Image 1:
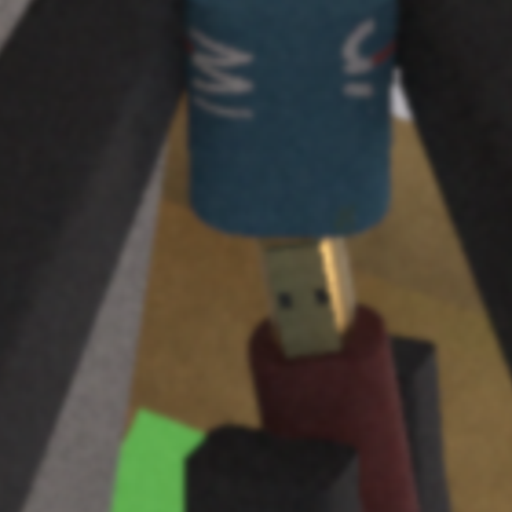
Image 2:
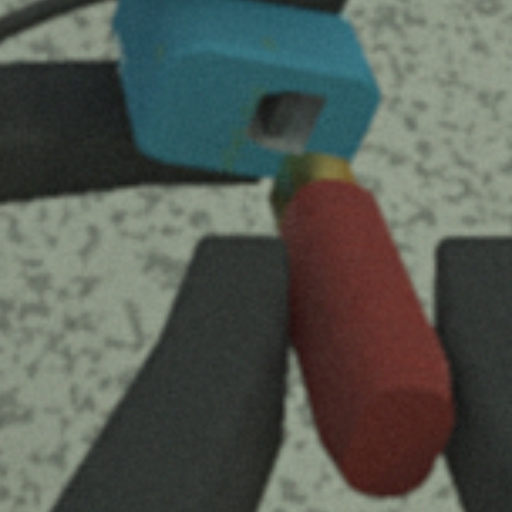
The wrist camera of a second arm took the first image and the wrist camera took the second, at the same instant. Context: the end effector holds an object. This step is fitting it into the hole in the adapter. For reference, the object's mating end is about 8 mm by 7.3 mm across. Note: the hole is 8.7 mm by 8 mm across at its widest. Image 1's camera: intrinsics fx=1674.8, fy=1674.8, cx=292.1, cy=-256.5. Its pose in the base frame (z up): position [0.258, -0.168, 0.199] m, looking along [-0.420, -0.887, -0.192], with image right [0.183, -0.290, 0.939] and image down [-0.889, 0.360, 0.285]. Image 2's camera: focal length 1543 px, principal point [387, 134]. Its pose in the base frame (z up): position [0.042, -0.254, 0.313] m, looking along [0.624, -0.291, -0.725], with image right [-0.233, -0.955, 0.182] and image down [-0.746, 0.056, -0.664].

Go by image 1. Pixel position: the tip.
[295, 225]
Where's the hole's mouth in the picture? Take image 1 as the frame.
[298, 130]
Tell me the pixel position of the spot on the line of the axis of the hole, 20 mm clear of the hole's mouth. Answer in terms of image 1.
[297, 299]
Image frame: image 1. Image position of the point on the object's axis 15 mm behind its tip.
[320, 359]
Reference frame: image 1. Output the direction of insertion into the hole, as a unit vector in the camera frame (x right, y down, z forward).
[0.00, -0.93, -0.38]
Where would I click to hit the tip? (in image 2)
[305, 182]
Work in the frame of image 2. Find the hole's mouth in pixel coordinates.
[284, 120]
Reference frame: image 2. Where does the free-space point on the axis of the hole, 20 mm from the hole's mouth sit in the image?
[323, 231]
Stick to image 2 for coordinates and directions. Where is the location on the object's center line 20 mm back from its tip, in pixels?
[337, 274]
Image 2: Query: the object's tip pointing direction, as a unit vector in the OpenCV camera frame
[-0.21, -0.44, 0.87]
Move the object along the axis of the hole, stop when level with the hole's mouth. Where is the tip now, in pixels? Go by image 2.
[284, 122]
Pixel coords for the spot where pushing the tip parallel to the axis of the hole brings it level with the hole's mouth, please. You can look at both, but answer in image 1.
[295, 129]
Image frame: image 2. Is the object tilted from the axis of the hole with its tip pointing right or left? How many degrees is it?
0 degrees
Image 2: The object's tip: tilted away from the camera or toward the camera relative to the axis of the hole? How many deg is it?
away, 12 degrees
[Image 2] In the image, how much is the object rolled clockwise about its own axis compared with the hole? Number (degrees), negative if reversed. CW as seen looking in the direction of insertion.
0
